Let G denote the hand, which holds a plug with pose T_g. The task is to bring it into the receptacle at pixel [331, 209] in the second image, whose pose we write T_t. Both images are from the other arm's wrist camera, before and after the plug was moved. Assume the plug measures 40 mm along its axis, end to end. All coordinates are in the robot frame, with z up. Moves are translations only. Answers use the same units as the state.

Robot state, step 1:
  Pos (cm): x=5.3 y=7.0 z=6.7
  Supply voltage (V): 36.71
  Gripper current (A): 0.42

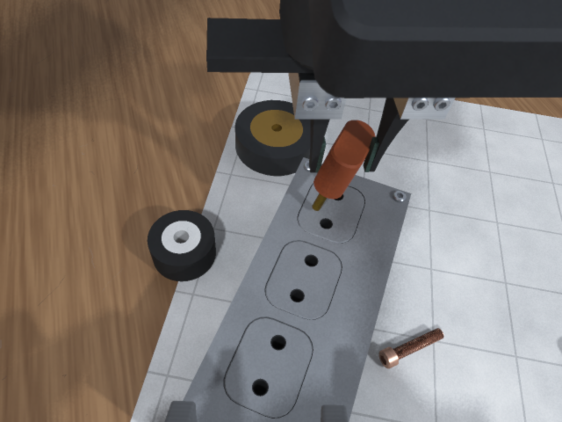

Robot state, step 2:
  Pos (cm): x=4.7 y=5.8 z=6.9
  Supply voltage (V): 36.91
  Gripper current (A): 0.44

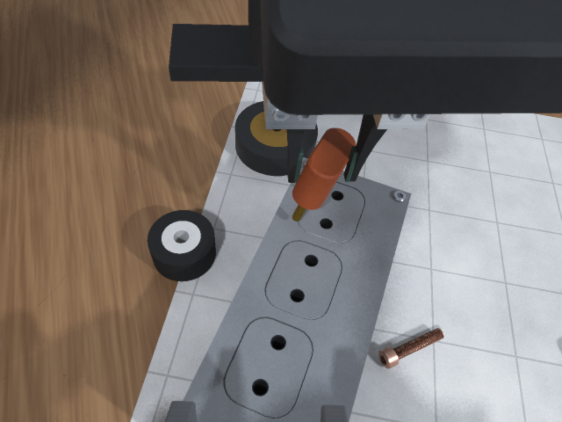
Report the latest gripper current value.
0.44 A

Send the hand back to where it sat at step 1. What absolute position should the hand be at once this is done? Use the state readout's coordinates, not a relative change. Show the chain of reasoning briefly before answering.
Now at x=4.7 y=5.8 z=6.9
Move by x=0.6 y=1.2 z=-0.2
x: 4.7 + 0.6 = 5.3
y: 5.8 + 1.2 = 7.0
z: 6.9 - 0.2 = 6.7
=> x=5.3 y=7.0 z=6.7
